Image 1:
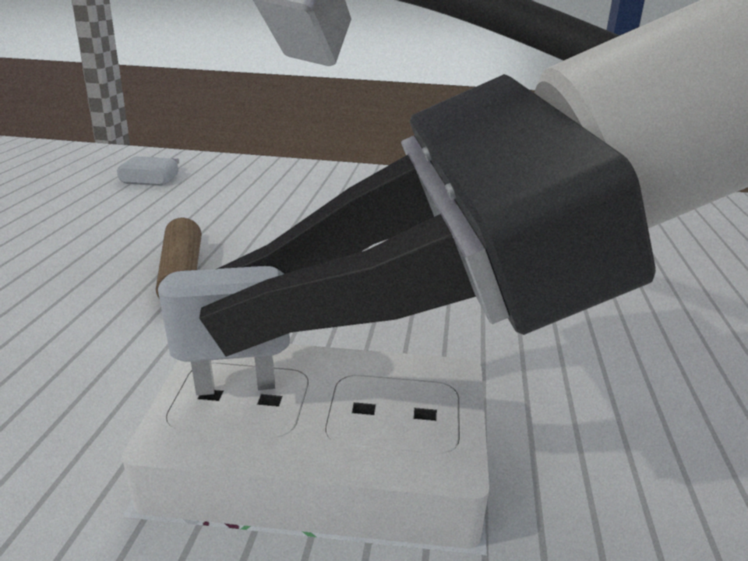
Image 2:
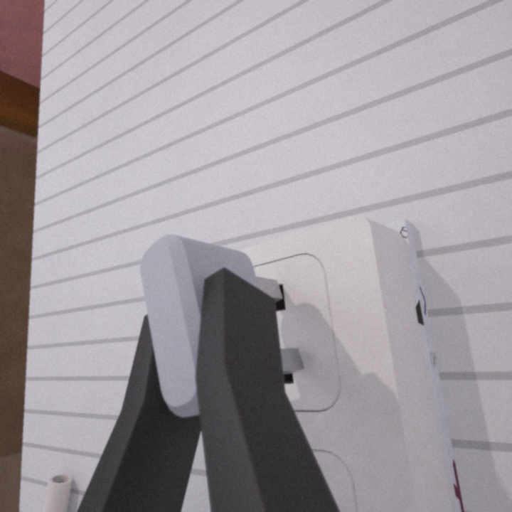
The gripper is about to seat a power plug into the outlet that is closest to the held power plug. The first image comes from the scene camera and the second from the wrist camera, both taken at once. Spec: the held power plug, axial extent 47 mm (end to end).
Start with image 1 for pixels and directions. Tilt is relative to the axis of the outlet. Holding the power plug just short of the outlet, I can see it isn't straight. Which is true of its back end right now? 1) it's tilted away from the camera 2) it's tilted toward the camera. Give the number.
1

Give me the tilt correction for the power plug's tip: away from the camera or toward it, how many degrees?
Away from the camera, 2°

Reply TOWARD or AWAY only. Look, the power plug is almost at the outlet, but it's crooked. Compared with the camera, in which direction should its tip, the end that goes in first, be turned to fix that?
AWAY

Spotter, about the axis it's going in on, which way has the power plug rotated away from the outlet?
Counterclockwise

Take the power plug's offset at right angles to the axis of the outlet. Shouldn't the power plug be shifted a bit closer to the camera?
Yes

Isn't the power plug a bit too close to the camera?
No

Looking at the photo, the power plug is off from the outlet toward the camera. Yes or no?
No

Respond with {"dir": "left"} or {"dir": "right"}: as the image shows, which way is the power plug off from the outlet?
{"dir": "left"}
